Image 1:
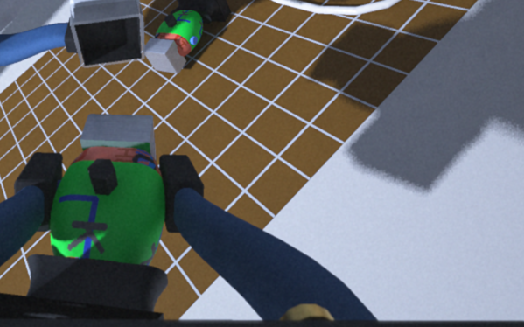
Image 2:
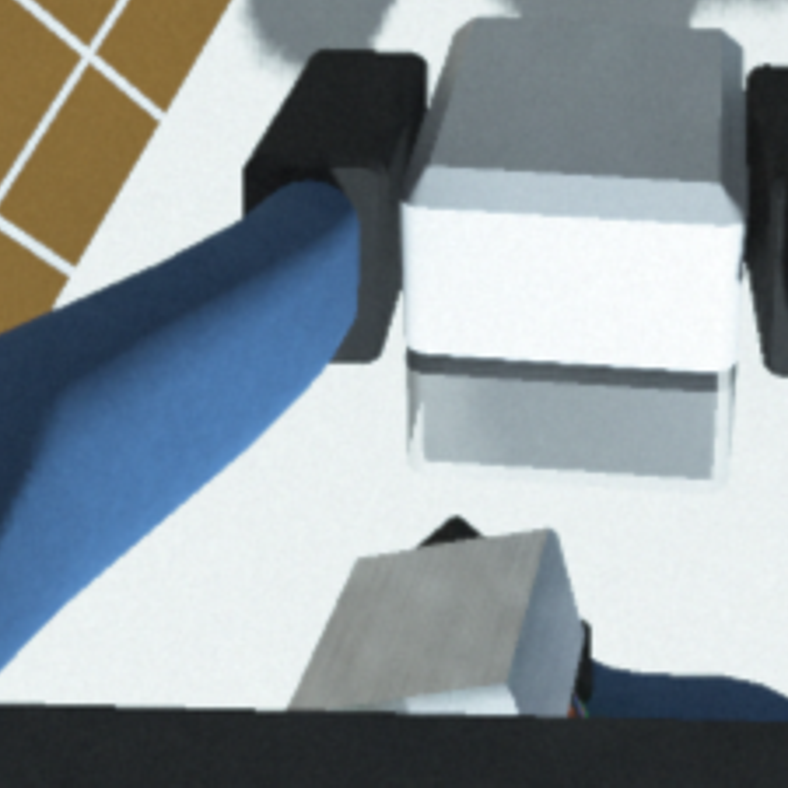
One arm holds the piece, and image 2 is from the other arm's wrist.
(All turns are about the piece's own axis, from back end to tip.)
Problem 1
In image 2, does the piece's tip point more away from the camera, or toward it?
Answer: Toward
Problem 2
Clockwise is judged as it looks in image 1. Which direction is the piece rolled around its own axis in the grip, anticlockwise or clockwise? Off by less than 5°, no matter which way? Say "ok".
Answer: Anticlockwise
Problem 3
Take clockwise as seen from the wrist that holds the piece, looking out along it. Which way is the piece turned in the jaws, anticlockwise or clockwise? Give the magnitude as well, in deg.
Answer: Anticlockwise, 8°
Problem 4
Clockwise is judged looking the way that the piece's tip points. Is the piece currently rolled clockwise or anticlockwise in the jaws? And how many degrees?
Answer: Anticlockwise, 8°
